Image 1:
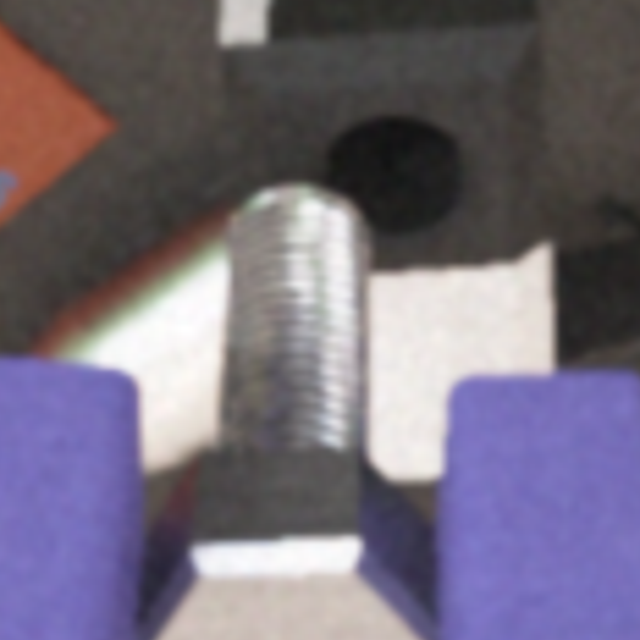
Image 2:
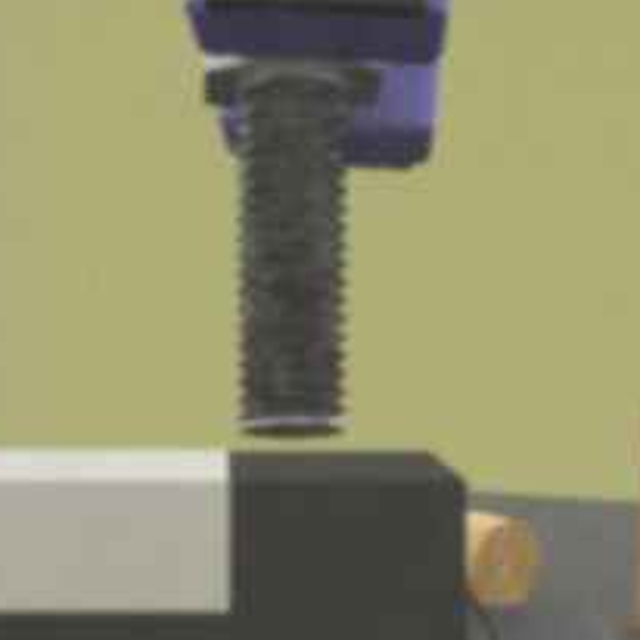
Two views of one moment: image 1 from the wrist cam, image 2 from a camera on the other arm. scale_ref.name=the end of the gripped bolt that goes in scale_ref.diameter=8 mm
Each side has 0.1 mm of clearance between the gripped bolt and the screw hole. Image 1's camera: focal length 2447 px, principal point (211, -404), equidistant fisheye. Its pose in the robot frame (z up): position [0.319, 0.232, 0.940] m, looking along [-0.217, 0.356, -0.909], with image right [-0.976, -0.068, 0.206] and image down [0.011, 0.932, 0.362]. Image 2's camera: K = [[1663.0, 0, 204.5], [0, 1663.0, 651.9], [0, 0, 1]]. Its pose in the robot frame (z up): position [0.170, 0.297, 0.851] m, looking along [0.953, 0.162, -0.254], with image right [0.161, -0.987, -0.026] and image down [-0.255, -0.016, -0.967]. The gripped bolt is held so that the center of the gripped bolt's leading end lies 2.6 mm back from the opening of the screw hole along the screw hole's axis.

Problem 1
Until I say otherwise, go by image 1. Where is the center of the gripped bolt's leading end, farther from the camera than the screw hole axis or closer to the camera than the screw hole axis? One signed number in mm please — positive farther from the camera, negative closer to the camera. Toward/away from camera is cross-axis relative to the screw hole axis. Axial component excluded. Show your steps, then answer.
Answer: Image 1: tip at (298, 241), screw hole at (392, 183)
Image 2: tip at (292, 432), screw hole at (321, 461)
Let g be the gap along the axis, d the offset away from image 1's camera, and s the offset to the right in image 1
s ≈ -5.2 mm
In image 1 it looks 3.0 mm out along the axis: 0.58 g + 0.82 d + 0.03 s = 3.0
In image 2 it looks 2.0 mm out along the axis: 0.99 g + 0.11 s = 2.0
Solving: g = 2.6 mm, d = 2.0 mm
=> 2.0
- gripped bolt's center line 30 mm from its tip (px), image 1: (286, 632)
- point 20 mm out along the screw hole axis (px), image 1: (399, 418)
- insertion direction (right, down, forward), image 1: [0.05, -0.37, 0.93]
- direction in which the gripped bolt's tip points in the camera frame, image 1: [0.05, -0.37, 0.93]
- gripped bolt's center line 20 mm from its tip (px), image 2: (292, 148)
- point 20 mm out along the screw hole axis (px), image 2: (321, 164)
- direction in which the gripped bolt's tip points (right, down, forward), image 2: [0.00, 1.00, 0.00]
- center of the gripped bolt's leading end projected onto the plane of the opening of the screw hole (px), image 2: (292, 470)
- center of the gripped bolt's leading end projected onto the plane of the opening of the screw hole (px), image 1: (299, 213)
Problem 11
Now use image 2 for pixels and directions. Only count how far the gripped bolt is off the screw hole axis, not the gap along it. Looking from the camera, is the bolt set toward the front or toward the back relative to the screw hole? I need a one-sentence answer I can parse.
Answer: It is set toward the back.
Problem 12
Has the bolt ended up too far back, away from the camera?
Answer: Yes
